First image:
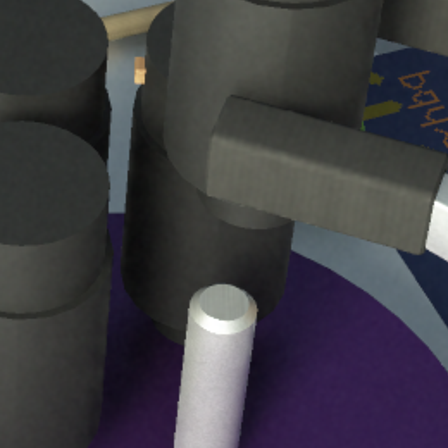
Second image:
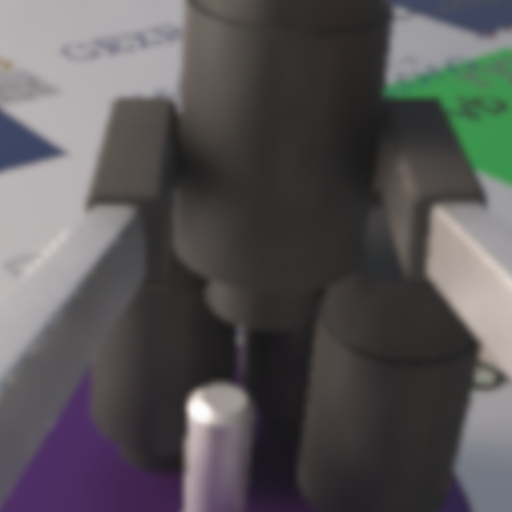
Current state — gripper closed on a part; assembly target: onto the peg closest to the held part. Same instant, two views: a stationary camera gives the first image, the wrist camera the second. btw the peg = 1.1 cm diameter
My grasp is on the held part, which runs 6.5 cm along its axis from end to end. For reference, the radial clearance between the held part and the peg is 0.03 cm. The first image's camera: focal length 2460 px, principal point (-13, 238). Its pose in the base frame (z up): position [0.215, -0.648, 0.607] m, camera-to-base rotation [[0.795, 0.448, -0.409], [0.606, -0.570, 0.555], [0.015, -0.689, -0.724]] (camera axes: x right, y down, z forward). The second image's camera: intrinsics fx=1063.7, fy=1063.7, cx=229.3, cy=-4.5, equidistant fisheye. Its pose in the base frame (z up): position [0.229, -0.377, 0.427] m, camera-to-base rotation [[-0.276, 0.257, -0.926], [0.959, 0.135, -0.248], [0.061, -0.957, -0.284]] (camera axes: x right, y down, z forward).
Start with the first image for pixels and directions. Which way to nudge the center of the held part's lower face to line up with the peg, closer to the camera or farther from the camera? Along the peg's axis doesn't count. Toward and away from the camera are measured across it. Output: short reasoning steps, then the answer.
The first image: leading end at (253, 189), peg at (224, 302)
The second image: leading end at (264, 300), peg at (223, 399)
Let g be the gap along the axis, d the offset away from the first image's camera, and s the offset to the right in the first image
s ≈ 2.3 mm
In the first image it looks 18.1 mm out along the axis: 0.68 g + 0.74 d = 18.1
In the second image it looks 5.3 mm across the axis (right is positive): 0.97 d + 0.25 s = 5.3
Solving: g = 21.3 mm, d = 4.9 mm
Answer: Closer
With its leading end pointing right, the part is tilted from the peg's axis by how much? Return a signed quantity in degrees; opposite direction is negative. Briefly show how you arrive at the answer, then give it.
Leading end at (253, 189)
30 mm back along its center line: (272, 45)
If it were straight, that would be at (272, 45)
The difference has a component of 0.0 px right
At about 6.83 px/mm, that's 0.0 / 6.83 = 0.0 mm
Its rear end leans asin(0.0 / 30) = 0° that way
Answer: 0
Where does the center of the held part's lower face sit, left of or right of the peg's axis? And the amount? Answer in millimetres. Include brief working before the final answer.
Leading end at (253, 189), peg at (224, 302)
Gap along the axis ≈ 21.5 mm
Pushed straight on, it lands at (241, 282)
Its miss has a component of 14.2 px right
Scale that way ≈ 6.21 px/mm
Offset = 14.2 / 6.21 = 2.3 mm
Answer: Right, 2.3 mm
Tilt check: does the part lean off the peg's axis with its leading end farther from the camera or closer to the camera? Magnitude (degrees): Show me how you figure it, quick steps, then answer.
If it were straight, the part would be seen about 45° from end-on
It's seen about 45° from end-on
Its rear end leans 45 - 45 = 0°
Answer: 0°
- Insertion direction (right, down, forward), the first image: [-0.02, 0.69, 0.72]
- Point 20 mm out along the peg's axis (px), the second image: (230, 302)
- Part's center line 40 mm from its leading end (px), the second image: (284, 66)
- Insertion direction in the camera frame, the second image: [-0.06, 0.96, 0.28]
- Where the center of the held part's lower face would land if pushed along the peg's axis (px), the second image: (254, 404)
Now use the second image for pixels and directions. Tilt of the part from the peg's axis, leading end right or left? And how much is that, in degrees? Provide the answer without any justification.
0°
